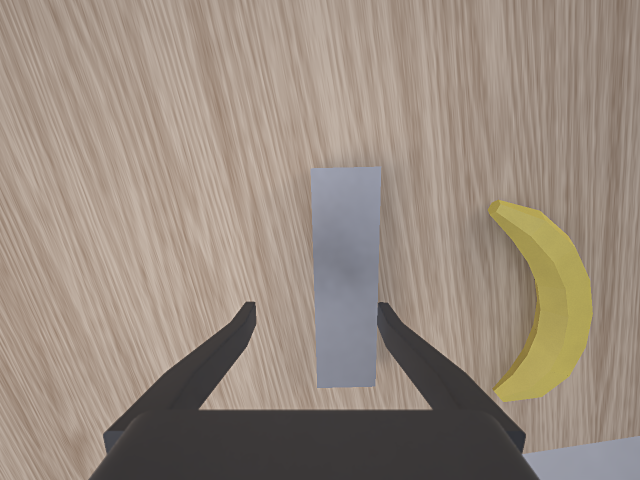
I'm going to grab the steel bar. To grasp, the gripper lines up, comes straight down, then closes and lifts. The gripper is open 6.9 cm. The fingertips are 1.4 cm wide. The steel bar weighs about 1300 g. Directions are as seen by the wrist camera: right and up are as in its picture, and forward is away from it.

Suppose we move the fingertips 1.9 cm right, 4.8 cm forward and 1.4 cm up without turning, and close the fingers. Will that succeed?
Yes
